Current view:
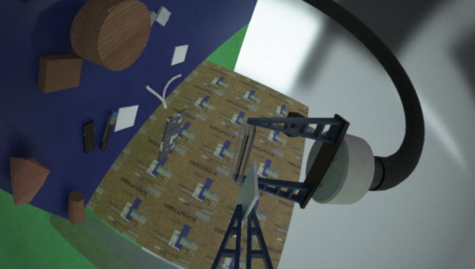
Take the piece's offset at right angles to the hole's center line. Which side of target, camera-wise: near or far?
Far.
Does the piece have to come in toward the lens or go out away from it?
in
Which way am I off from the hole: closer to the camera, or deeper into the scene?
Deeper into the scene.
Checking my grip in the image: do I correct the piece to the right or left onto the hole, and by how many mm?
Left, 4.6 mm
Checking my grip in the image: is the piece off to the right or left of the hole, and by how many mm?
Right, 4.6 mm
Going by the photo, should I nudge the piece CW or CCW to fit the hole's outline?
Nudge it 5° CCW.
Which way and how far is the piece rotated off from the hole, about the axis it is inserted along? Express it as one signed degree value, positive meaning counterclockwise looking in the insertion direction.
-5°
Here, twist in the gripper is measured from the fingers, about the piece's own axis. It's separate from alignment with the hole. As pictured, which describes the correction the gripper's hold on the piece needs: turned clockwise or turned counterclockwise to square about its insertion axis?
It needs to be turned counterclockwise.
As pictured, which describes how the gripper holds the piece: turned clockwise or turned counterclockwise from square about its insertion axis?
It's held turned clockwise from square.
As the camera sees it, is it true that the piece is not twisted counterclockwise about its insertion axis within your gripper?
Yes
